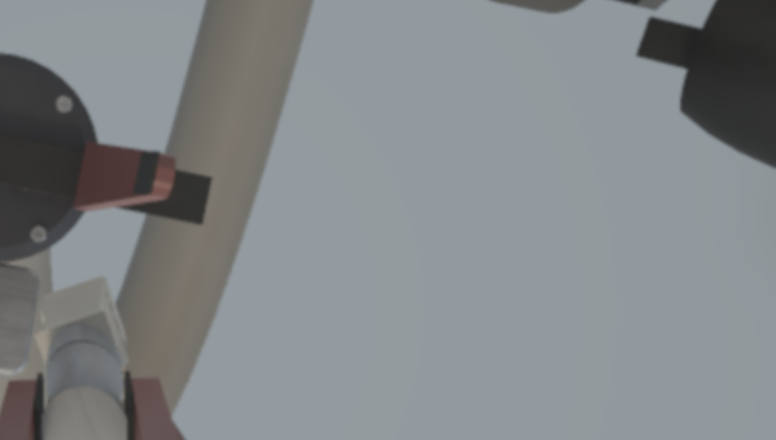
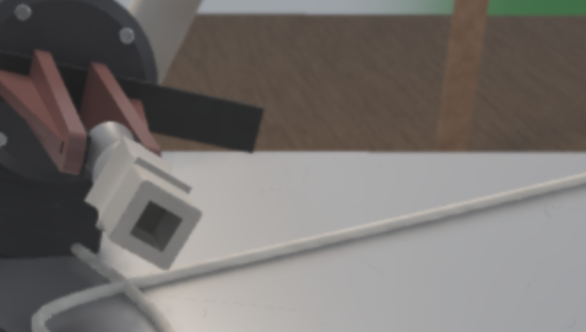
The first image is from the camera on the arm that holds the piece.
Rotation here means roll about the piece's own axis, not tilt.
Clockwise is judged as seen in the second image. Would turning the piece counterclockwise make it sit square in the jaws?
Yes
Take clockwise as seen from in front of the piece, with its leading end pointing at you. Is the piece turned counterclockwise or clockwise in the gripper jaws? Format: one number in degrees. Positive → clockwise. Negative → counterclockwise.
18
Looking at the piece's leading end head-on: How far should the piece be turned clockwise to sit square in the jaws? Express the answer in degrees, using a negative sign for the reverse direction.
-18
